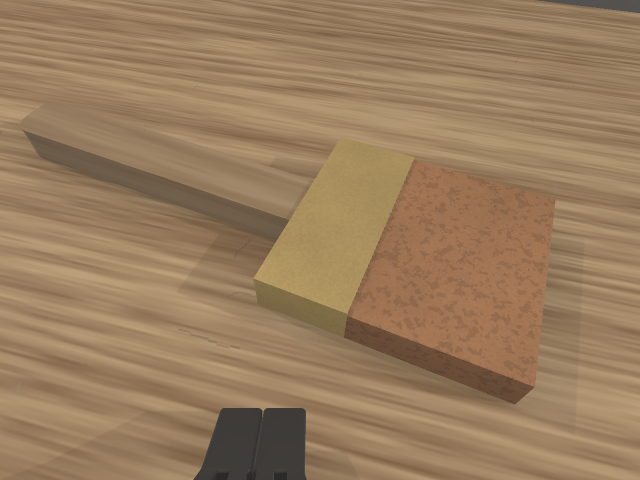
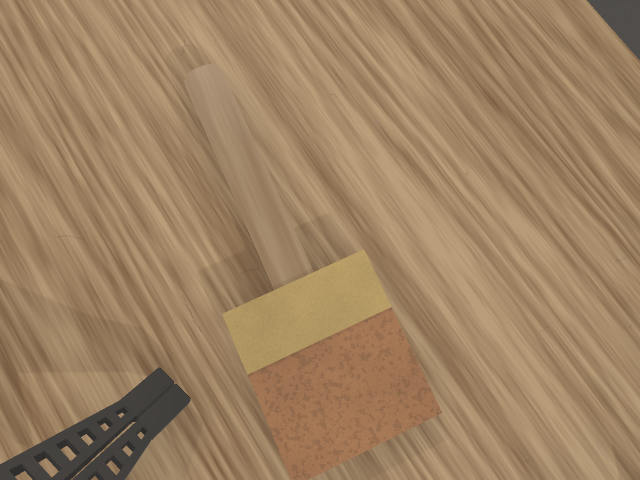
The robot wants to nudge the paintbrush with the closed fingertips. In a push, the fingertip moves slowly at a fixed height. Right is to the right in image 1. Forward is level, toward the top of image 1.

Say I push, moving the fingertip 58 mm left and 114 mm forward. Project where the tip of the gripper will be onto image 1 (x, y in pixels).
[134, 107]

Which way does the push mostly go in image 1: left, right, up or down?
up

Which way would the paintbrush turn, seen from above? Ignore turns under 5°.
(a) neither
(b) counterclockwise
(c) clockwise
c
